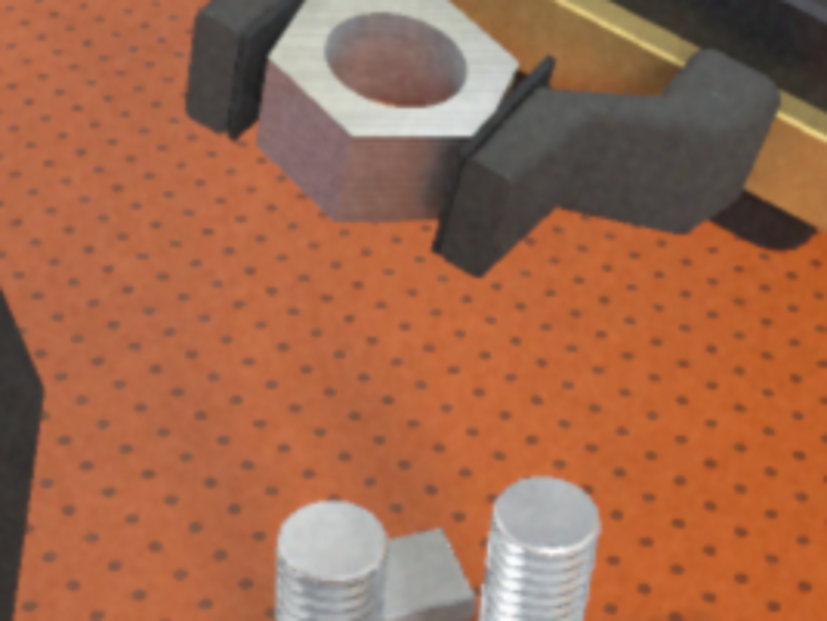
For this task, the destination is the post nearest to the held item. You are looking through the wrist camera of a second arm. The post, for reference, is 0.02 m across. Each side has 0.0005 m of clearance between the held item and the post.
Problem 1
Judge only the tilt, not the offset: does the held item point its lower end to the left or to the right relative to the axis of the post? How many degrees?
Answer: 7° left

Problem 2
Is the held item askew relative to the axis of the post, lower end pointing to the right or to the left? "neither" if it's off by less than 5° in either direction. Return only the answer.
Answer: left

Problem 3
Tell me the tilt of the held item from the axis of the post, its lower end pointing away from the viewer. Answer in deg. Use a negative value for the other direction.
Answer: 8

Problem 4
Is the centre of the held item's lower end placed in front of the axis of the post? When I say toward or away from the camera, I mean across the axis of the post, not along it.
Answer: no

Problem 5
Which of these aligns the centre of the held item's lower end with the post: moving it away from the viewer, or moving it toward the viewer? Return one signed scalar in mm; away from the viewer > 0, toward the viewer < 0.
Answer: -8

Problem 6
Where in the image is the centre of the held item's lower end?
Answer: (376, 146)

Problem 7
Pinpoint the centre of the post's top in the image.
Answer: (333, 538)

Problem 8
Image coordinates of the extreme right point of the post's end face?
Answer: (384, 540)

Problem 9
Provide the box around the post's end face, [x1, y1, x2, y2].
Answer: [281, 501, 384, 576]

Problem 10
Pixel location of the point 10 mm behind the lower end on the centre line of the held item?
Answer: (388, 96)

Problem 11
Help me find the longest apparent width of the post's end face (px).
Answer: 103

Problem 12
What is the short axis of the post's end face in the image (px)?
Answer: 75

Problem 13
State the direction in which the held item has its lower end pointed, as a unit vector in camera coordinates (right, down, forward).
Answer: [-0.21, 0.64, 0.74]

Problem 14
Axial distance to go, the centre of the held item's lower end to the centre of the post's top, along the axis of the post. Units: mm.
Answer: 76 mm

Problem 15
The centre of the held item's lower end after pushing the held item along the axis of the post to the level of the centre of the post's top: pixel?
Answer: (358, 504)

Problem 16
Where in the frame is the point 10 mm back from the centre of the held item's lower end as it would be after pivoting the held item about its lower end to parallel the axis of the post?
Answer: (379, 89)
